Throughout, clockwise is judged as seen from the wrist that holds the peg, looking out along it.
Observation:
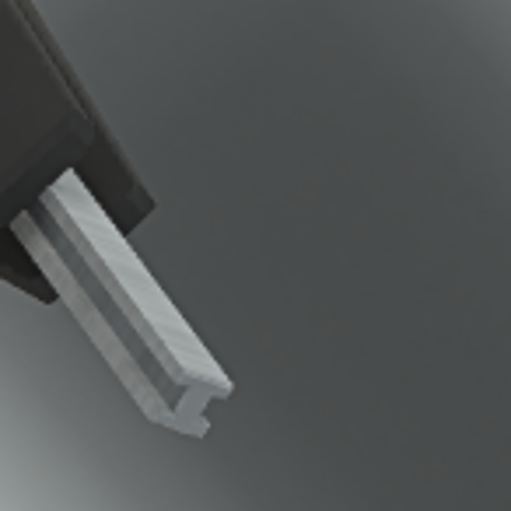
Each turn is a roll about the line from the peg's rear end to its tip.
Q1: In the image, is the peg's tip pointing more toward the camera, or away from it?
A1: Toward
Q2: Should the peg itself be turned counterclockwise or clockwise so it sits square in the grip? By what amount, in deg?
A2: Counterclockwise, 25°
